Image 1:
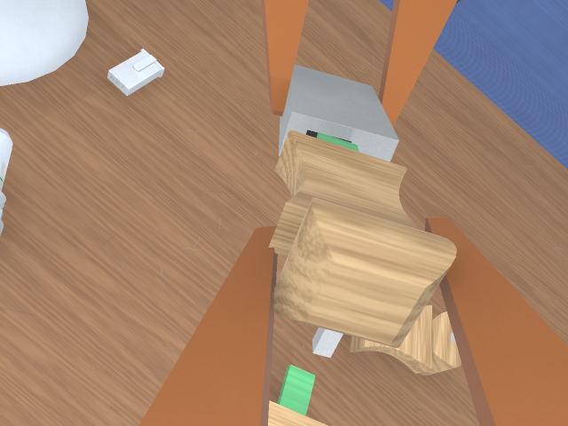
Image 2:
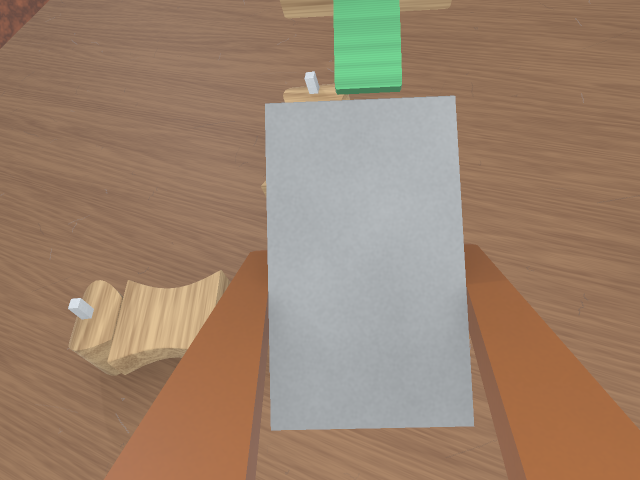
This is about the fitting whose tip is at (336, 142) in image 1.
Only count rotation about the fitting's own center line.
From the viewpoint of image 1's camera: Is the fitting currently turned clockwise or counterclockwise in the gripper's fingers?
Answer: Clockwise

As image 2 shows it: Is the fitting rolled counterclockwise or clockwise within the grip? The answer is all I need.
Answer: Counterclockwise
